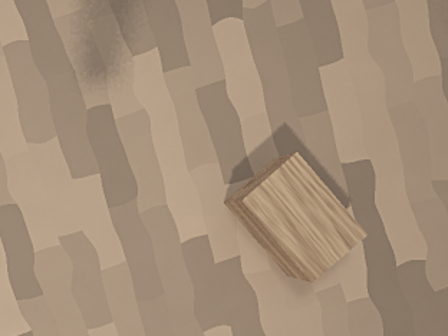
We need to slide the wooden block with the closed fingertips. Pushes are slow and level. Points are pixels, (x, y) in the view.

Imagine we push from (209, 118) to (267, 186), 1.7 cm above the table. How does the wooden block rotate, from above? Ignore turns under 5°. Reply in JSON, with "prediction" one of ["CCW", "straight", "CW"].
{"prediction": "straight"}
